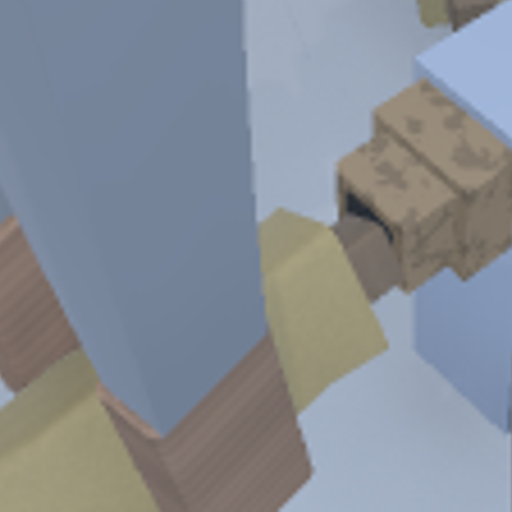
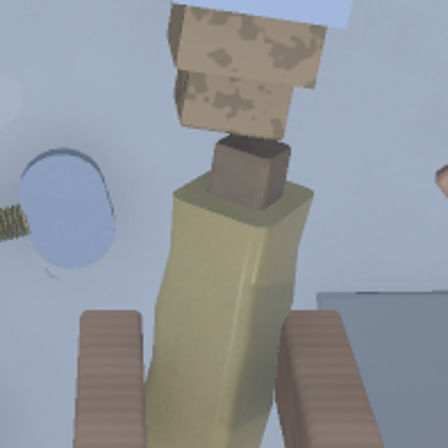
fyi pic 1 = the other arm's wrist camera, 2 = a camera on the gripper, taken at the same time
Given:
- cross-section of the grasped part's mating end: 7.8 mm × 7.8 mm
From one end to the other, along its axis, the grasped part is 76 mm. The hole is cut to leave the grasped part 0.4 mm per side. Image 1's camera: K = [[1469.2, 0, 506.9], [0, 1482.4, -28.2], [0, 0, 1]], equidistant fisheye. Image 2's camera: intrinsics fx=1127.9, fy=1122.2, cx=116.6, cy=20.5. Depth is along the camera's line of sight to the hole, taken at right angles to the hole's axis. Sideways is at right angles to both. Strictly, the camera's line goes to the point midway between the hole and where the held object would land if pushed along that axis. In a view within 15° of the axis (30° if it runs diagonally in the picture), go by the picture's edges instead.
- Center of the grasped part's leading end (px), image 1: [376, 246]
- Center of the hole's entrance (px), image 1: [369, 231]
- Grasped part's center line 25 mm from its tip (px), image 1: [203, 372]
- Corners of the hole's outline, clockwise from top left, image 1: [344, 185], [393, 230], [394, 276], [346, 231]
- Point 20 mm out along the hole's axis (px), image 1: [232, 323]
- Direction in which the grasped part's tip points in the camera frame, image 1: [0.71, -0.47, 0.53]
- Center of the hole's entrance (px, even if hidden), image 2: [225, 118]
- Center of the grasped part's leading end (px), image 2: [254, 144]
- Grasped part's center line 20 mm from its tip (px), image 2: [228, 287]
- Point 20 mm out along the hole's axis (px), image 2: [198, 262]
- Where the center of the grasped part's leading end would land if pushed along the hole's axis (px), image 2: [257, 129]
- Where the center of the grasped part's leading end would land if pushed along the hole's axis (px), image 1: [389, 236]

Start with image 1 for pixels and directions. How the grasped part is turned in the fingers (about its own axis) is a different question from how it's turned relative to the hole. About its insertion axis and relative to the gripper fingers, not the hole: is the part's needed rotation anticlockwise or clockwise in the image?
clockwise

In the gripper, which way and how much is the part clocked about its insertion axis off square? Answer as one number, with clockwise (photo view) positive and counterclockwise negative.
-31°

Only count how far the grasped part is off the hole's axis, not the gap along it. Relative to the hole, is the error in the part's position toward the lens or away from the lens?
Toward the lens

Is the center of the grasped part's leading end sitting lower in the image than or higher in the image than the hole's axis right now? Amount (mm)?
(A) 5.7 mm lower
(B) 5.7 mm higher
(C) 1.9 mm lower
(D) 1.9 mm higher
C

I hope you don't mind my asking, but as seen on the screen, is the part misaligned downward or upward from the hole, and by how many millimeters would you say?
Downward, 1.9 mm

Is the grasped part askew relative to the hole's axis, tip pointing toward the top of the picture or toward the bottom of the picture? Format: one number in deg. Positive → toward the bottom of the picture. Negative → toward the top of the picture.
-2

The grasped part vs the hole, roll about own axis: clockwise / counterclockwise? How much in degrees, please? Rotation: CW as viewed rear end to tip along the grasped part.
32 deg counterclockwise

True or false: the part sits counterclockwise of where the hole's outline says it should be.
True.

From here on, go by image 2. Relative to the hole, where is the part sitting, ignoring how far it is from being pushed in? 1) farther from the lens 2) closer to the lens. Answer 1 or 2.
2
